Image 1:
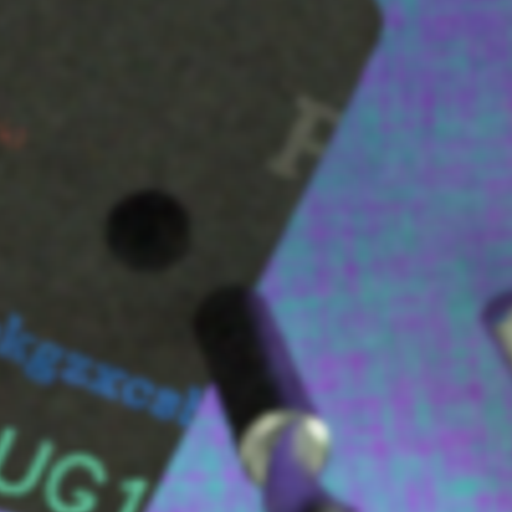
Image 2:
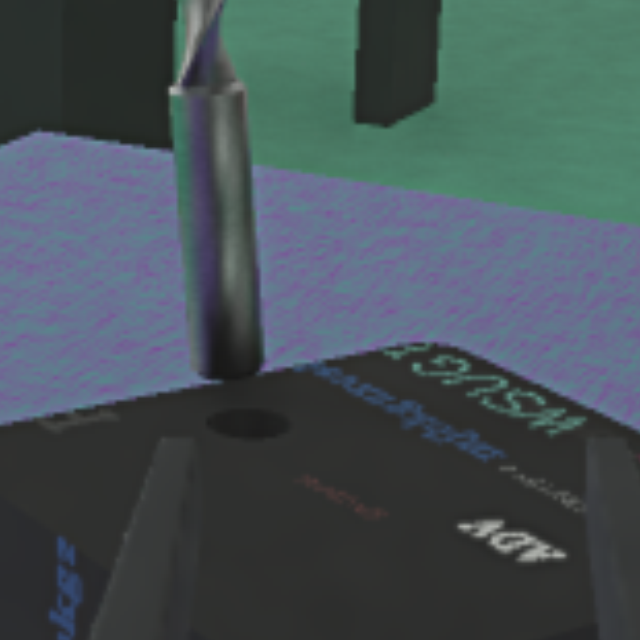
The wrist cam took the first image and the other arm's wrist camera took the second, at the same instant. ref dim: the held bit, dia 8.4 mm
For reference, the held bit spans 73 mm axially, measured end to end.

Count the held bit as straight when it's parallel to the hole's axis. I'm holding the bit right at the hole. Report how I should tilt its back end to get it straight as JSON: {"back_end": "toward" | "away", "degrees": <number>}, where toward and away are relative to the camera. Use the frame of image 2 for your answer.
{"back_end": "toward", "degrees": 3}
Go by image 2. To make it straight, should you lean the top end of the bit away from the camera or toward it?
toward
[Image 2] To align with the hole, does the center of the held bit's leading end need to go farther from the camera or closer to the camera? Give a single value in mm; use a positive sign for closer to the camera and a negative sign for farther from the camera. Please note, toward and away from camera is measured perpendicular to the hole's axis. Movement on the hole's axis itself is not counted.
12.2
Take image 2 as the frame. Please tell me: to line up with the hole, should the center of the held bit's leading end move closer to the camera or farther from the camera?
Closer
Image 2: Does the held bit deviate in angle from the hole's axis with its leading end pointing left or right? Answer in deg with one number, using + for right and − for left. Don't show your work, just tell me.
6
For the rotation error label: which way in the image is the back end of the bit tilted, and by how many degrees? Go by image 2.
Left, 6°
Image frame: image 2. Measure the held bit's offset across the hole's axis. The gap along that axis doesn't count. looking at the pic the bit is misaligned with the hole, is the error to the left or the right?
to the left
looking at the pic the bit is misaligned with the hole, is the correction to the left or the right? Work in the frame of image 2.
to the right
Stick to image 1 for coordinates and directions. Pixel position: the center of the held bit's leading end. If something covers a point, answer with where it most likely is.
(232, 319)
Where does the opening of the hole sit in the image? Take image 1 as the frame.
(149, 232)
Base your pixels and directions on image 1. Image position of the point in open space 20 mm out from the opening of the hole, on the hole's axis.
(151, 309)
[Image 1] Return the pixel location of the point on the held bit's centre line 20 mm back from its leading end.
(263, 399)
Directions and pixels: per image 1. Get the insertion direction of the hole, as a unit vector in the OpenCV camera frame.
[-0.09, -0.46, 0.89]
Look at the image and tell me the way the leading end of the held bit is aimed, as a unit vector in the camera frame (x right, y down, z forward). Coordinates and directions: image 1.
[-0.20, -0.44, 0.87]
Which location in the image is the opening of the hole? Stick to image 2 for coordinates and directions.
(249, 423)
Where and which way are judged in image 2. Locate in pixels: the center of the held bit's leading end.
(228, 371)
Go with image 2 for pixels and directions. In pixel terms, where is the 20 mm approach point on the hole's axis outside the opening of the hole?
(255, 245)
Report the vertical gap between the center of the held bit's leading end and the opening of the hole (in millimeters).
1.5
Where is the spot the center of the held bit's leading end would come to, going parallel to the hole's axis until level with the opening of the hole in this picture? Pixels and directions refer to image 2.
(228, 384)
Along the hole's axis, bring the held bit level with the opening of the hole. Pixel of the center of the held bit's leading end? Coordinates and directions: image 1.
(231, 314)
